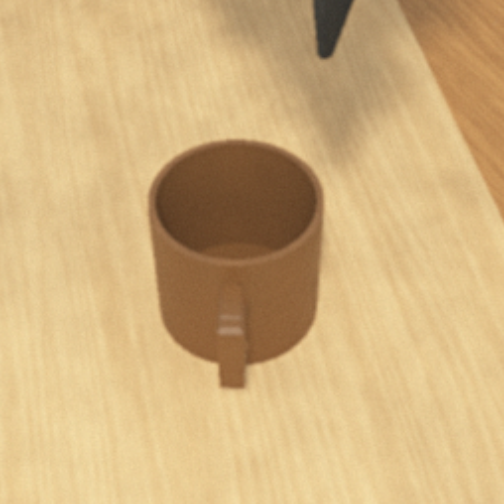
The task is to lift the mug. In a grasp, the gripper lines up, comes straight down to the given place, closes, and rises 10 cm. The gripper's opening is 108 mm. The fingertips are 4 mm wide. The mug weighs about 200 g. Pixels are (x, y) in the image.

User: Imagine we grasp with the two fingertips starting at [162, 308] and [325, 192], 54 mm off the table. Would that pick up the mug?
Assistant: Yes
